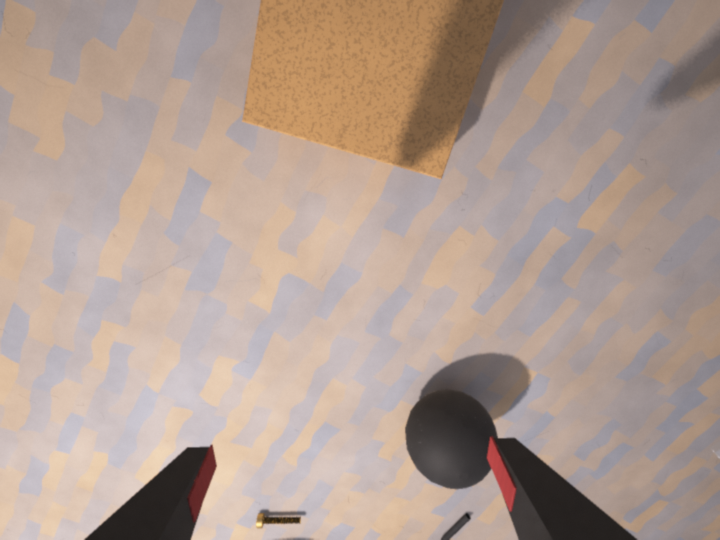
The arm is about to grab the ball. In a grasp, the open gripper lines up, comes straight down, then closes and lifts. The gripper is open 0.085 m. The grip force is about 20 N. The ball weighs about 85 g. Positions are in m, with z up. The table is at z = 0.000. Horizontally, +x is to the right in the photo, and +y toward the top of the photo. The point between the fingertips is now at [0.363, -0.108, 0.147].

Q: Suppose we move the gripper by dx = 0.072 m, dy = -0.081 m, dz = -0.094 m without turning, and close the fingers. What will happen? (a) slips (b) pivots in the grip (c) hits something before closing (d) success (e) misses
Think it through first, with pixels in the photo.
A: Open fingertips: [398, 424] and [530, 421]
Their height above the table: 0.053 m
Way in: clear.
Between the pads: nothing. They close 0.003 m to the side of it.
Answer: e
